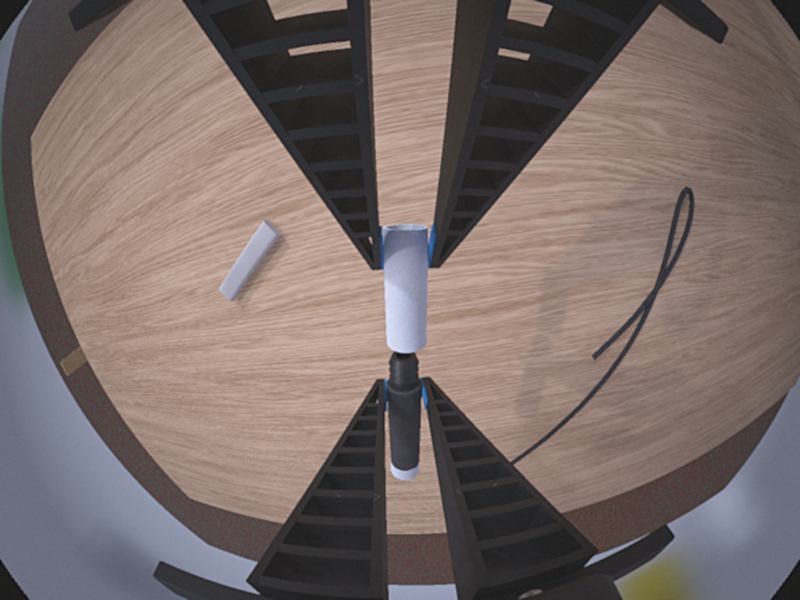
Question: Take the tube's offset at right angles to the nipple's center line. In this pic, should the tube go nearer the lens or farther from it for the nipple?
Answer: Farther
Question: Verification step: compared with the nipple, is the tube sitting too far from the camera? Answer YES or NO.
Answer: NO
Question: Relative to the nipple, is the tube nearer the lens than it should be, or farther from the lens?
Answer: Nearer
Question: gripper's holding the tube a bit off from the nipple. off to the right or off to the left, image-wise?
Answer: to the right
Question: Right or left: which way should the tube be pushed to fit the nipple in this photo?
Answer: It should be pushed to the left.
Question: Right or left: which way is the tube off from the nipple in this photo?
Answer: It's off to the right.
